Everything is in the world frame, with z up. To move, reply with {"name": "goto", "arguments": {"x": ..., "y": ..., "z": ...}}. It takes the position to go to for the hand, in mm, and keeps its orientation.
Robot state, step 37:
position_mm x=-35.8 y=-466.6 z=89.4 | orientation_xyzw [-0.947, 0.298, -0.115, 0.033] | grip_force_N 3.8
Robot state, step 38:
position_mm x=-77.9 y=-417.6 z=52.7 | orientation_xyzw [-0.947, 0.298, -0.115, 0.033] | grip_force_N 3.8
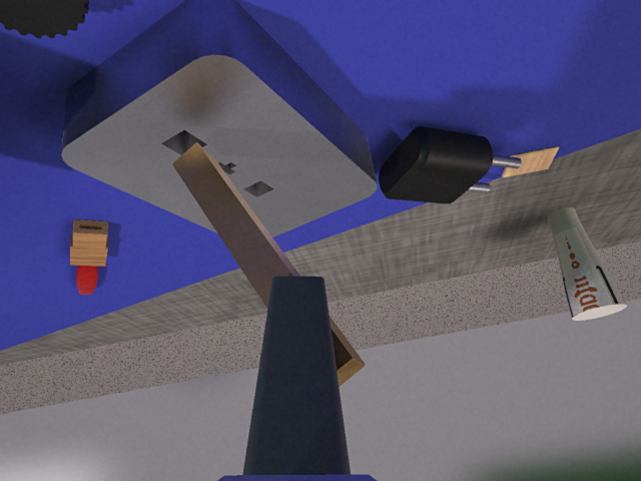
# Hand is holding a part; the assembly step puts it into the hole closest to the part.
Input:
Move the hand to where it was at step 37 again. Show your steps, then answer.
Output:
Now at x=-77.9 y=-417.6 z=52.7
Move by x=42.1 y=-49.0 z=36.7
x: -77.9 + 42.1 = -35.8
y: -417.6 - 49.0 = -466.6
z: 52.7 + 36.7 = 89.4
Final answer: {"name": "goto", "arguments": {"x": -35.8, "y": -466.6, "z": 89.4}}
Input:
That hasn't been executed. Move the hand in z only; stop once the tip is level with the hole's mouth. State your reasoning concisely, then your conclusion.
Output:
Now at x=-77.9 y=-417.6 z=52.7
Move by x=0.0 y=0.0 z=-8.4
x: -77.9 + 0.0 = -77.9
y: -417.6 + 0.0 = -417.6
z: 52.7 - 8.4 = 44.3
Final answer: {"name": "goto", "arguments": {"x": -77.9, "y": -417.6, "z": 44.3}}
